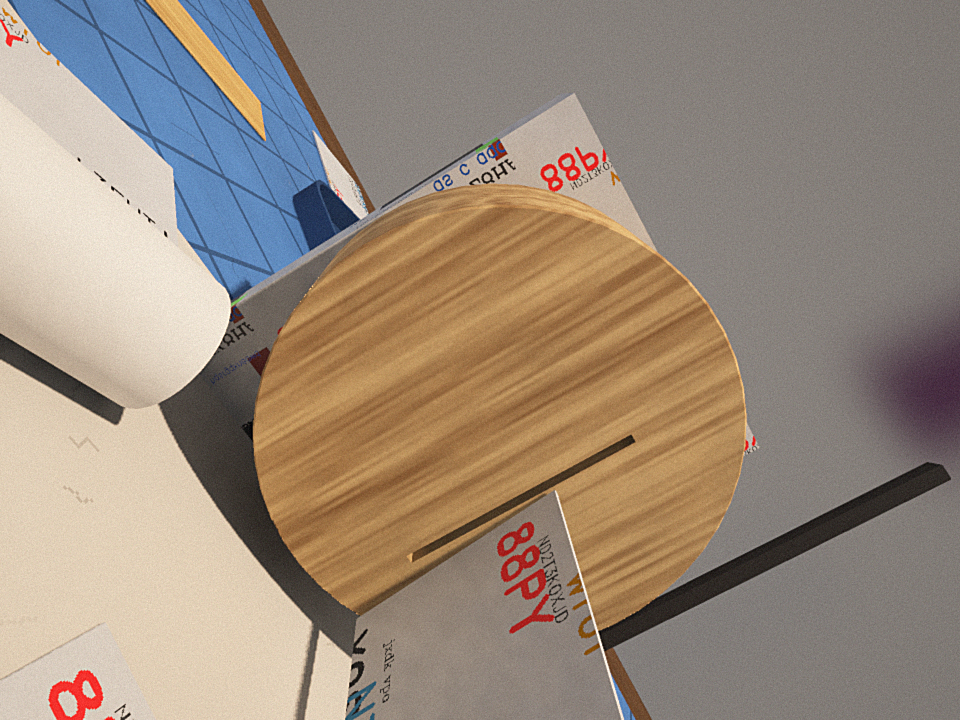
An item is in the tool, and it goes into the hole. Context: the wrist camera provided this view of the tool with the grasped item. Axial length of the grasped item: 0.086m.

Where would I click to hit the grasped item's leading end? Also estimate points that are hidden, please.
(453, 557)

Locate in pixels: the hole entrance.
(518, 500)

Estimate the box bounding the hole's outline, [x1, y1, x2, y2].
[407, 434, 634, 562]

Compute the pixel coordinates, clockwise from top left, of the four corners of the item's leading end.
(361, 615), (549, 492), (551, 495), (363, 617)

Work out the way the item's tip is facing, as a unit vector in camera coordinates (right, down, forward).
[-0.07, -0.40, 0.91]

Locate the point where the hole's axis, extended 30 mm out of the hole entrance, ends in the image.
(532, 589)

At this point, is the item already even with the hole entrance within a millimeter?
yes

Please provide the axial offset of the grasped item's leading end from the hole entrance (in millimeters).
0

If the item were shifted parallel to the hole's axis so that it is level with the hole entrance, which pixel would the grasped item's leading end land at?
(453, 555)

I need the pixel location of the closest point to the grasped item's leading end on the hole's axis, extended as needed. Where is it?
(518, 501)

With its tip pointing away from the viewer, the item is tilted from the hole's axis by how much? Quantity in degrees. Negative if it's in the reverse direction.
-4

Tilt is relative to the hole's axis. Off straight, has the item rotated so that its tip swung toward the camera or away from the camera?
Toward the camera

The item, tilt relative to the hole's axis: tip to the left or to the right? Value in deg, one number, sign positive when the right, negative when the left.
-2

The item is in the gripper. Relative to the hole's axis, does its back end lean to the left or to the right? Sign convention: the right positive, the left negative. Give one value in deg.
2

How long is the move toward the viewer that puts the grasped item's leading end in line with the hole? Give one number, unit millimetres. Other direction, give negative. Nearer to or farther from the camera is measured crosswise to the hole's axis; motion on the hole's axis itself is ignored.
13

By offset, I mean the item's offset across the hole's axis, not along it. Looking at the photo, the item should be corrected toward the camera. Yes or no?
Yes

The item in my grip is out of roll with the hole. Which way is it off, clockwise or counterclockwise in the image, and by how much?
Counterclockwise, by 6°.

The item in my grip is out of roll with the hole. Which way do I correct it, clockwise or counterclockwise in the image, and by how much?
Clockwise, by 6°.
